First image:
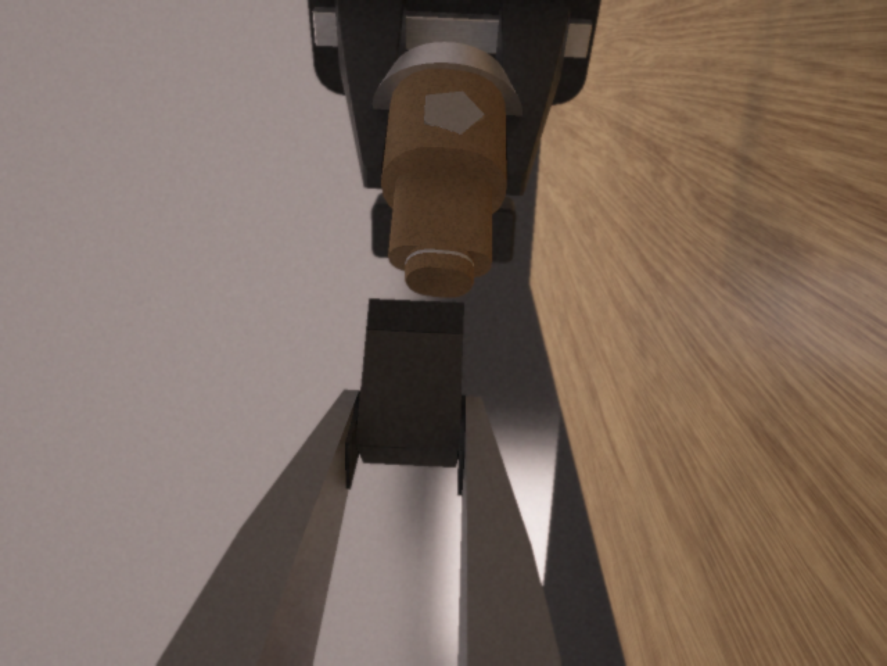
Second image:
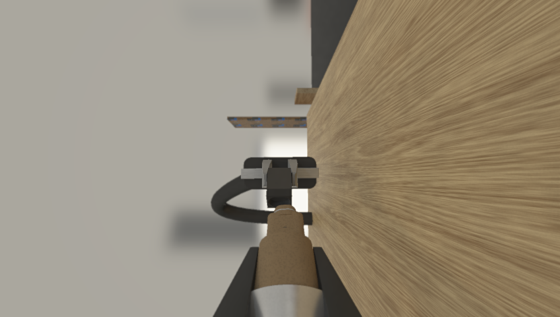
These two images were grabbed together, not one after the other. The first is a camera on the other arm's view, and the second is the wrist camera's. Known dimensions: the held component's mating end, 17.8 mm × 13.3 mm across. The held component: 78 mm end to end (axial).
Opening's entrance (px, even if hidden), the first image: [417, 315]
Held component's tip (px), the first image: [439, 283]
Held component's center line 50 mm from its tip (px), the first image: [445, 144]
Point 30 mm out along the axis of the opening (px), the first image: [423, 210]
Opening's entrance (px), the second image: [279, 202]
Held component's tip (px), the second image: [285, 210]
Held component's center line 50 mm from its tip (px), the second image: [286, 274]
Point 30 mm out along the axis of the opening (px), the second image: [279, 235]
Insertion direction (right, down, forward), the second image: [0.02, -0.65, 0.76]
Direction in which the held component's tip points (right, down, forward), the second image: [0.02, -0.52, 0.85]
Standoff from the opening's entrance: 11 mm
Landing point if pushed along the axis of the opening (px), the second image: [284, 199]
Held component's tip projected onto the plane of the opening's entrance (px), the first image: [437, 323]
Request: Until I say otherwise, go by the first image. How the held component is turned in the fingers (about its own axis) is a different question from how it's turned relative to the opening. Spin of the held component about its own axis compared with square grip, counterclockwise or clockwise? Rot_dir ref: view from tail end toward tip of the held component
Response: Counterclockwise
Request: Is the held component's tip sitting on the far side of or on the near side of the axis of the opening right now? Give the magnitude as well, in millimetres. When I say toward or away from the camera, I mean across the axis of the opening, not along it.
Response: Far side, 4 mm
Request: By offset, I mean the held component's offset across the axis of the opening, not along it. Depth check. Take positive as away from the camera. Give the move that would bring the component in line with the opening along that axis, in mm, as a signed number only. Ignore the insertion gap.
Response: -4
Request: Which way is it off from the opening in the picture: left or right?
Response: Right
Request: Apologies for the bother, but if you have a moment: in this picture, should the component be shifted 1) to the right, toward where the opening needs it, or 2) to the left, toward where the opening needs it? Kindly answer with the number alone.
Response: 2
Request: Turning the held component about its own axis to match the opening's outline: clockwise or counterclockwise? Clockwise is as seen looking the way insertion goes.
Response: Clockwise
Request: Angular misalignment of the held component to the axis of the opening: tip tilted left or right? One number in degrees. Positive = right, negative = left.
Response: 0
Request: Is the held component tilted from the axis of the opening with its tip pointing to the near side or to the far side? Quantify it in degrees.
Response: Near side, 9°
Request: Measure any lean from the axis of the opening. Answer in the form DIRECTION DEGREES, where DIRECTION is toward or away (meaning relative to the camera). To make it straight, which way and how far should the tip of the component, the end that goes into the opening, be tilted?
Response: away 9
